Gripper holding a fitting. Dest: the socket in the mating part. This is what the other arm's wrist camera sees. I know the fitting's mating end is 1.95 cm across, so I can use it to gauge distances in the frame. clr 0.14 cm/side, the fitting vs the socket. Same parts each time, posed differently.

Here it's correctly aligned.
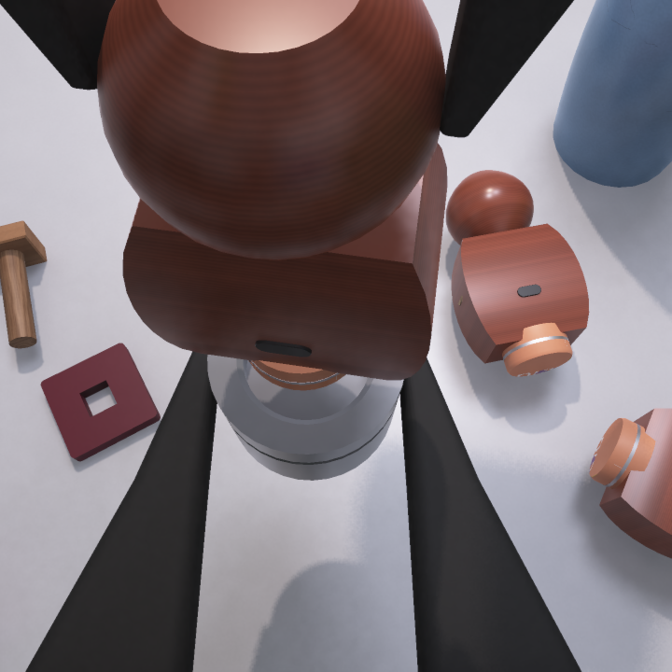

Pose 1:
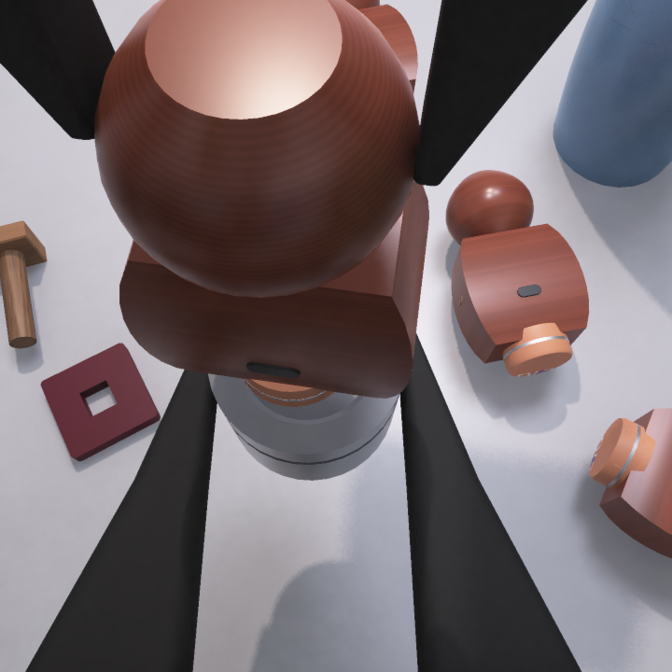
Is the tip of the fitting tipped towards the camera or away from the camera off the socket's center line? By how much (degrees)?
0°

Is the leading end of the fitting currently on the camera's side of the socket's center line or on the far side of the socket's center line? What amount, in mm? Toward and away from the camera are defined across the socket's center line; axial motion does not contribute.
1.0 mm to the camera's side

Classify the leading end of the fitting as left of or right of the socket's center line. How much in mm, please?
1.8 mm left
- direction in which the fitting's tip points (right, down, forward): [0.00, 0.37, 0.93]
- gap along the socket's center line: 5.7 mm

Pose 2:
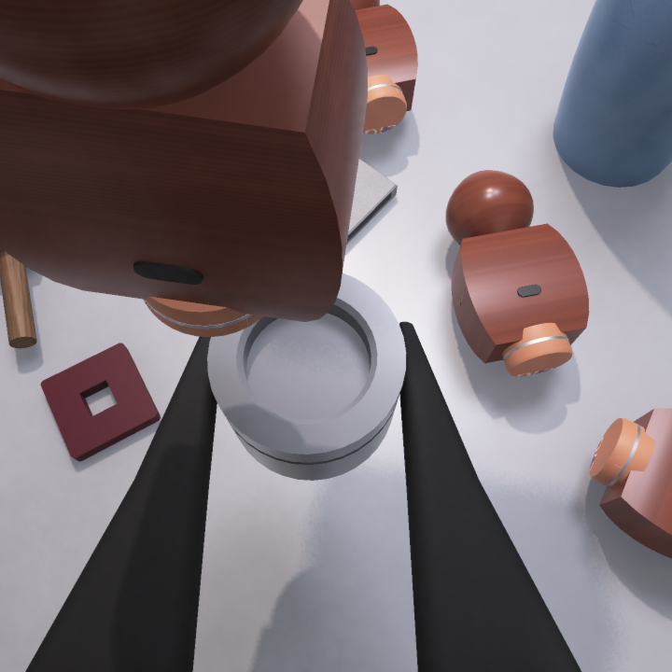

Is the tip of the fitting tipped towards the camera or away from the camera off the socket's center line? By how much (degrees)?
1° away

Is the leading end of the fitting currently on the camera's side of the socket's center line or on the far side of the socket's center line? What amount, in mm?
4.7 mm to the far side

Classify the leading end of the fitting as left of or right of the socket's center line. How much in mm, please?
10.6 mm left
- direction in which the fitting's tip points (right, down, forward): [-0.05, 0.36, 0.93]
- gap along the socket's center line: 27.8 mm

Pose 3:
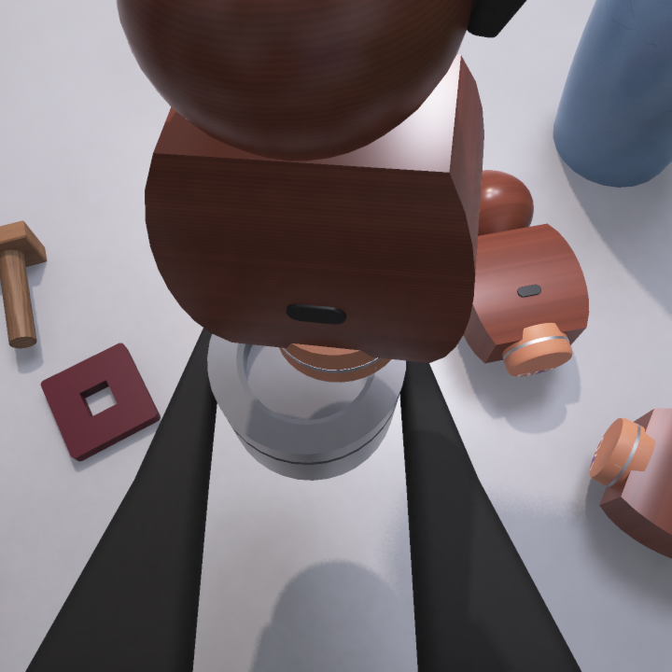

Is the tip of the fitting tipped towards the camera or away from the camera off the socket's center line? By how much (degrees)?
9° towards

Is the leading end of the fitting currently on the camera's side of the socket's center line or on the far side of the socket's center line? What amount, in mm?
1.5 mm to the camera's side

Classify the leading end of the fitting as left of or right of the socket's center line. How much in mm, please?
5.6 mm right
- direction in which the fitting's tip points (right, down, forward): [0.07, 0.50, 0.87]
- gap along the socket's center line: 15.9 mm
